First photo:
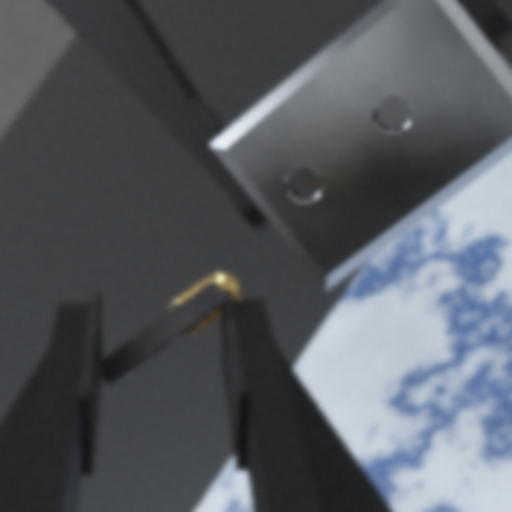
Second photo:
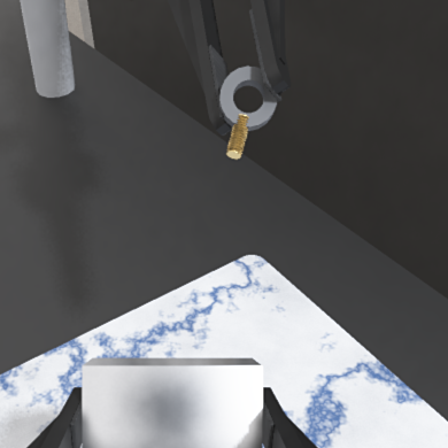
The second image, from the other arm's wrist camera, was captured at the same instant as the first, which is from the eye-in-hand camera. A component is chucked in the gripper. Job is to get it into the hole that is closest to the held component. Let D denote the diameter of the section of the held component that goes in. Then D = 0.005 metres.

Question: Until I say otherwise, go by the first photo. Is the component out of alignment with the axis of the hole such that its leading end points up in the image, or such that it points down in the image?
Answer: up

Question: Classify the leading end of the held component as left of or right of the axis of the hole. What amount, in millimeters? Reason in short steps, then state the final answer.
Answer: Leading end at (224, 290), hole at (303, 184)
Gap along the axis ≈ 65.5 mm
Pushed straight in, it lands at (291, 205)
Its miss has a component of 11.3 px left
Scale that way ≈ 5.47 px/mm
Offset = 11.3 / 5.47 = 2.1 mm
=> left, 2.1 mm

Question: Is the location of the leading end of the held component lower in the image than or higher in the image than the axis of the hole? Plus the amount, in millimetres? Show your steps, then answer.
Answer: Leading end at (224, 290), hole at (303, 184)
Gap along the axis ≈ 65.5 mm
Pushed straight in, it lands at (291, 205)
Its miss has a component of 21.7 px down in the image
Scale that way ≈ 5.44 px/mm
Offset = 21.7 / 5.44 = 4.0 mm
=> lower, 4.0 mm

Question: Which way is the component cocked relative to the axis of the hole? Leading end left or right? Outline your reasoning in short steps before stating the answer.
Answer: Leading end at (224, 290)
20 mm back along its center line: (151, 341)
If it were straight, that would be at (191, 330)
The difference has a component of 41.8 px left
At about 8.27 px/mm, that's 41.8 / 8.27 = 5.1 mm
Its back end leans asin(5.1 / 20) = 15° that way, so its leading end points right
=> right

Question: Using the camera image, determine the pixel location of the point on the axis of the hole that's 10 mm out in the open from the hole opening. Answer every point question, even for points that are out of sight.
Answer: (296, 193)

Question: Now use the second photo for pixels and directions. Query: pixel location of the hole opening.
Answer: (221, 362)

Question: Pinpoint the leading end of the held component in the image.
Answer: (233, 155)

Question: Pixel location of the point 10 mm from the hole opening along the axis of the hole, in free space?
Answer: (221, 330)

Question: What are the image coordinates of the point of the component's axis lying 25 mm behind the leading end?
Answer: (254, 74)

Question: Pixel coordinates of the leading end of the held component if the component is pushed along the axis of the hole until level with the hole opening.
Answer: (233, 363)

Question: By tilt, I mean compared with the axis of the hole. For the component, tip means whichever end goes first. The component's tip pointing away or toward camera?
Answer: away

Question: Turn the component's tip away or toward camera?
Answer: toward
